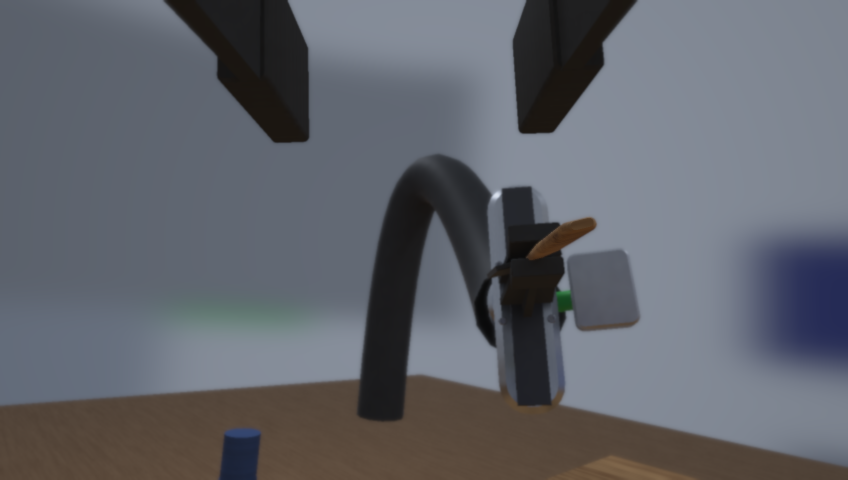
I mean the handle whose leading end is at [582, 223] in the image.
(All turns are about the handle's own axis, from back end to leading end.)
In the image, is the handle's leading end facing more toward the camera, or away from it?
Toward
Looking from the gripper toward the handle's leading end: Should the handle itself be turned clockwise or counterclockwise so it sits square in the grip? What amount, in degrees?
Counterclockwise, 12°
